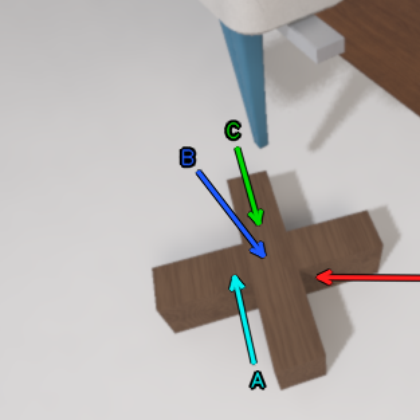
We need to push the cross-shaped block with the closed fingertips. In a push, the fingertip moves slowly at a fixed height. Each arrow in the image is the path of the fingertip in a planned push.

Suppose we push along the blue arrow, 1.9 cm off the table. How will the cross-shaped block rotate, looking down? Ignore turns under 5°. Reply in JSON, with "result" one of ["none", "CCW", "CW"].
{"result": "CW"}
